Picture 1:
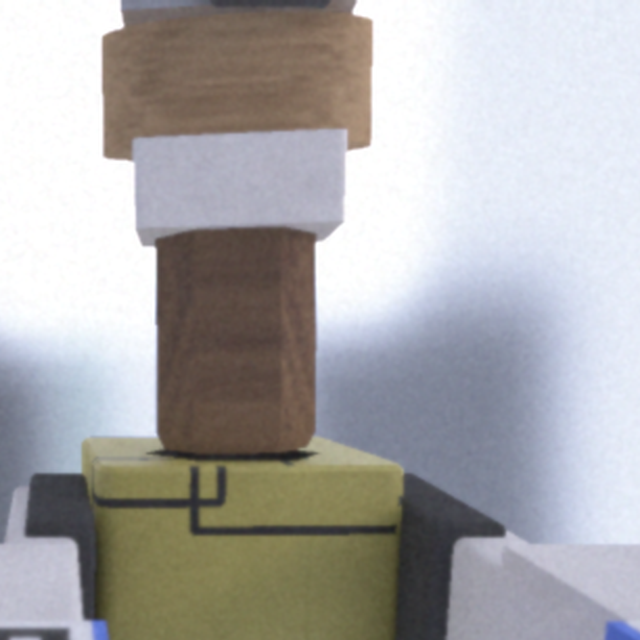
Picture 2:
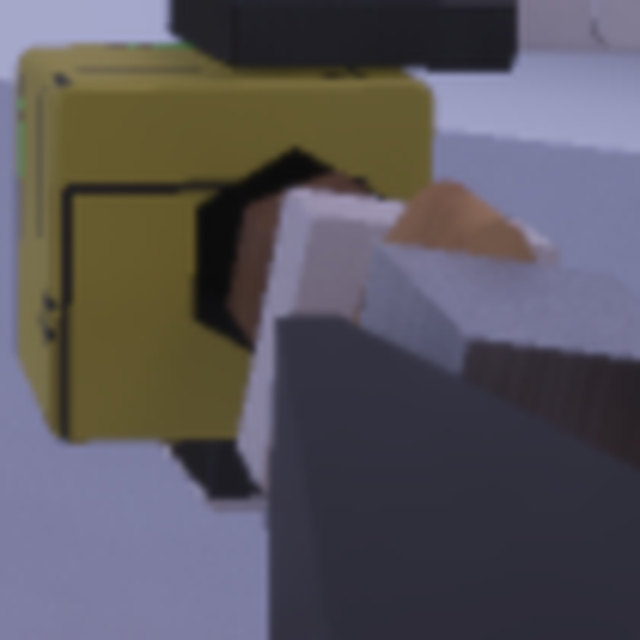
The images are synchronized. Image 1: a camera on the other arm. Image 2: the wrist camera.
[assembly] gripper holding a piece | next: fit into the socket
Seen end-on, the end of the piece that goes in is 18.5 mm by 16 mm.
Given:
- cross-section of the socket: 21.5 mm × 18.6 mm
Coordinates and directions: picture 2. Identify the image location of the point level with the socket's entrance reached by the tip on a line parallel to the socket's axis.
[314, 261]
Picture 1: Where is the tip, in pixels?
[235, 448]
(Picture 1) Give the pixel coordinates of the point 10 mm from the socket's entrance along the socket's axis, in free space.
[234, 369]
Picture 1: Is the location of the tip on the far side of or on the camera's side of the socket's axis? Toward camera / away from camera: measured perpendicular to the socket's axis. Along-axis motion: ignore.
Camera's side
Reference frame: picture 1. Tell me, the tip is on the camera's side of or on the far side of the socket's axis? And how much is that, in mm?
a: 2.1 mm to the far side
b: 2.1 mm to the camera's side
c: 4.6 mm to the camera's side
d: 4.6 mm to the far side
b
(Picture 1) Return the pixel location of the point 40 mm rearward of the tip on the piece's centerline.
[235, 97]
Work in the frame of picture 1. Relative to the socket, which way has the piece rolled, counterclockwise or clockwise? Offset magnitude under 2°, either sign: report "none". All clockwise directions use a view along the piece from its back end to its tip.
Clockwise
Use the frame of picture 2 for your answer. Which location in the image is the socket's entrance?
[292, 260]
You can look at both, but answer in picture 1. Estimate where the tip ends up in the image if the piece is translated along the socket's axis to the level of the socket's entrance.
[235, 455]
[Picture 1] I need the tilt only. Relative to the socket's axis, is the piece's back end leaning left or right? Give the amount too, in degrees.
Left, 1°
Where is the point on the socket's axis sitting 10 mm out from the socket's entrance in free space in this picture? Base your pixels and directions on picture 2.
[319, 286]
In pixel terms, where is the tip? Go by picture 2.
[316, 263]
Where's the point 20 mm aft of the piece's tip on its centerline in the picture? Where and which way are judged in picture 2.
[369, 322]
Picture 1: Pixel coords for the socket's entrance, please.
[232, 453]
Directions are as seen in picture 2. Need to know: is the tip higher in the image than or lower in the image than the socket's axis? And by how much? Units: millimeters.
Lower, 0.1 mm
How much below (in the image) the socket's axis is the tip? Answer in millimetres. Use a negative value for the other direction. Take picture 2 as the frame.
0.1
